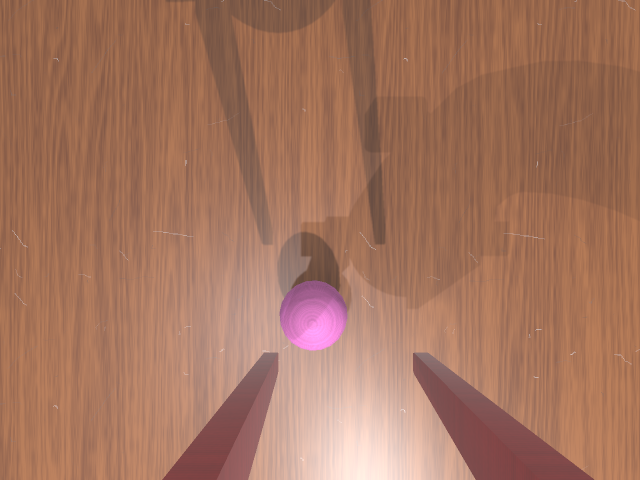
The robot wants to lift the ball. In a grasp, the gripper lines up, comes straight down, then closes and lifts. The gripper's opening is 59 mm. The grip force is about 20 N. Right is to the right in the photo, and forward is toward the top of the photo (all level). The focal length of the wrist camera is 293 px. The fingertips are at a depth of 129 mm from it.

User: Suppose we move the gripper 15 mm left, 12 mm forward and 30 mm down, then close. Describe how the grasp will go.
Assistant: It's held firmly, and lifts cleanly.

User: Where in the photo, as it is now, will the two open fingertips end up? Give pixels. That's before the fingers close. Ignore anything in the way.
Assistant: [258, 315] and [367, 315]
